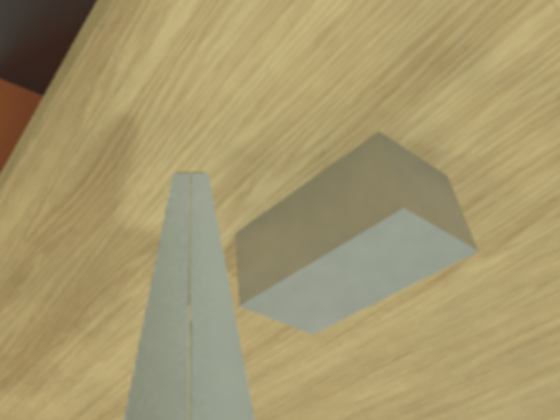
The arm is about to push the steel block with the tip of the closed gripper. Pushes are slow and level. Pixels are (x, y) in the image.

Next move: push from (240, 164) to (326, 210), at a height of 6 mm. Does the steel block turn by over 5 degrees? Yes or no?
No
